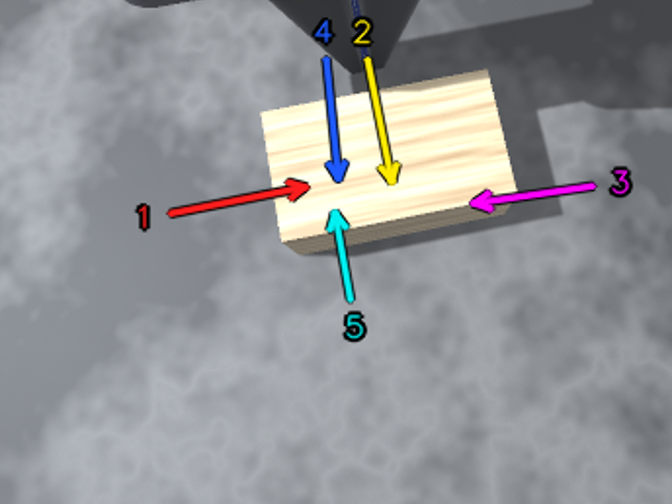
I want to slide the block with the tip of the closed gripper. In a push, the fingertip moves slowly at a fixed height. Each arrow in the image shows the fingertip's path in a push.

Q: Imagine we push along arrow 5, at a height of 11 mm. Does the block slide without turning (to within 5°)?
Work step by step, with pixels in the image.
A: The push goes from (350, 299) to (335, 212).
In the image, it goes mostly up.
The center of mass is at (389, 166). Projected to the push's height, it's at (389, 171).
The push's line passes left of the center of mass.
Pushing up, left of the center of mass, turns it clockwise.
Answer: No.
